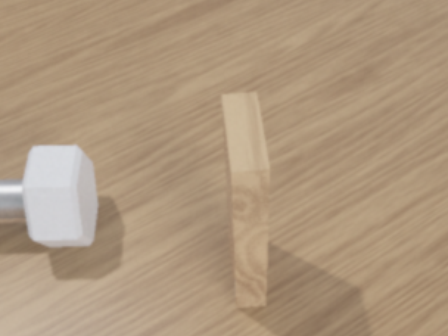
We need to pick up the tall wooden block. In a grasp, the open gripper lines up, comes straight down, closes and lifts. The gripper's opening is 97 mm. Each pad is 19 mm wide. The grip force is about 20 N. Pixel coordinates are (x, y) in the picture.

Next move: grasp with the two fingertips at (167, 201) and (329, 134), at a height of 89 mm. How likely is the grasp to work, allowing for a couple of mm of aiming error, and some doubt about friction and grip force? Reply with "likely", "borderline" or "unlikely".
borderline
